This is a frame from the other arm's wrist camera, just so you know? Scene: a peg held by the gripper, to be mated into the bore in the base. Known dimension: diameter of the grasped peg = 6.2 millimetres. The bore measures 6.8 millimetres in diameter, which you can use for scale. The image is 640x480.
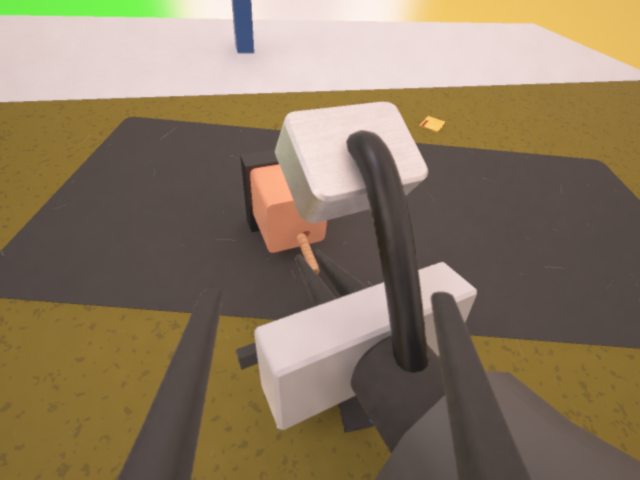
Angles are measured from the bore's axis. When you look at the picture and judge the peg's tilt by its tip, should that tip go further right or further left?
The tip should go further left.
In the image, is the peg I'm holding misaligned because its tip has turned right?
Yes
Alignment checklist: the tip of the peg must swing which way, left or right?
left
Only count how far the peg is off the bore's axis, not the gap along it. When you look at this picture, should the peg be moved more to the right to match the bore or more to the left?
right
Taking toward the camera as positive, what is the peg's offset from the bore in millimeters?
5.5 mm
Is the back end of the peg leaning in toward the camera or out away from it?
toward
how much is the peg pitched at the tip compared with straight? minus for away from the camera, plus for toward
-7°
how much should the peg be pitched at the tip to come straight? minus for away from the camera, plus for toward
+7°
